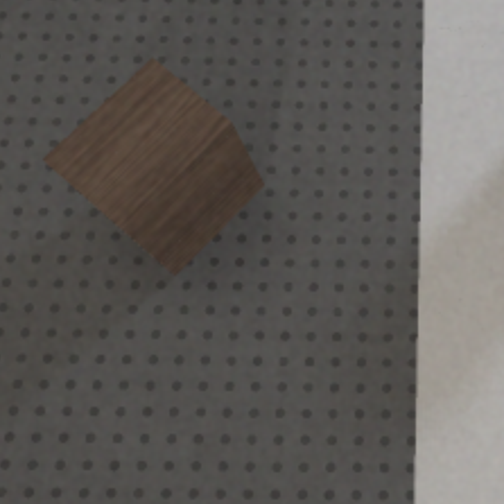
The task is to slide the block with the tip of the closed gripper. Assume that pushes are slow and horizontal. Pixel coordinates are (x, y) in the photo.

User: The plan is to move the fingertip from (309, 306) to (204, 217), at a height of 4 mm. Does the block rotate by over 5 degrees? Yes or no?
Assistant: No
